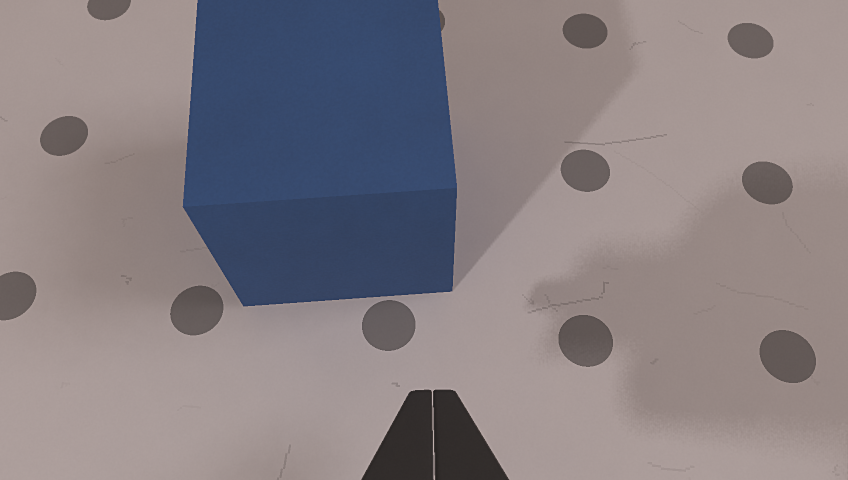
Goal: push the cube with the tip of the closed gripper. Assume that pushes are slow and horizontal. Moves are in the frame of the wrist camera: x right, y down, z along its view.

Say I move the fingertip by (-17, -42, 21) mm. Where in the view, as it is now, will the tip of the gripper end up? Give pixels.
(357, 202)

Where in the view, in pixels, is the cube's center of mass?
(333, 154)

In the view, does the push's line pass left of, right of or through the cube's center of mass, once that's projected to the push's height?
Through it

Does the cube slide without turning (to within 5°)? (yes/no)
yes

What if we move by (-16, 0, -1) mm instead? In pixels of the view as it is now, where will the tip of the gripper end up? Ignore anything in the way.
(357, 397)

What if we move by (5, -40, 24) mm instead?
(453, 210)
